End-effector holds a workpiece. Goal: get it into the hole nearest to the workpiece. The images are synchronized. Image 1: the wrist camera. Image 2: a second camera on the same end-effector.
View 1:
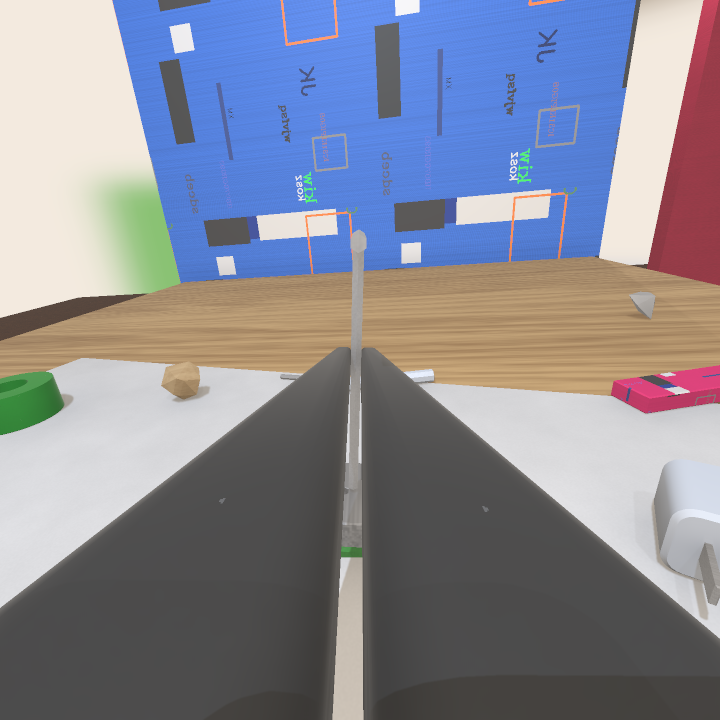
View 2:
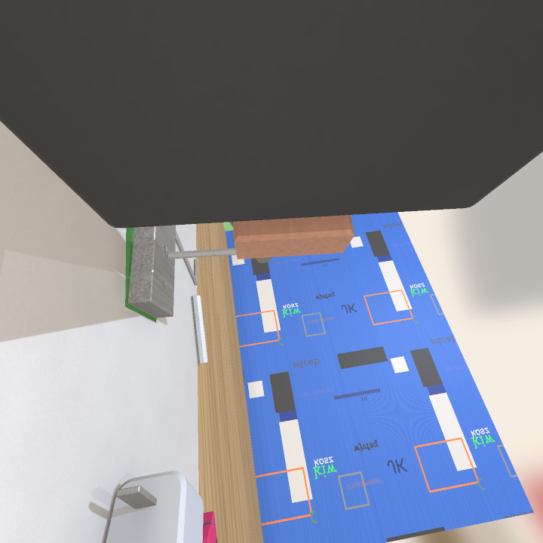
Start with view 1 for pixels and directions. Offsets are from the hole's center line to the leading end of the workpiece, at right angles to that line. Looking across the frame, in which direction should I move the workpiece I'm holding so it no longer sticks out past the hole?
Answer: To the left.
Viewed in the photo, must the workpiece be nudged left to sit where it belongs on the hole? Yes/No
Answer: Yes
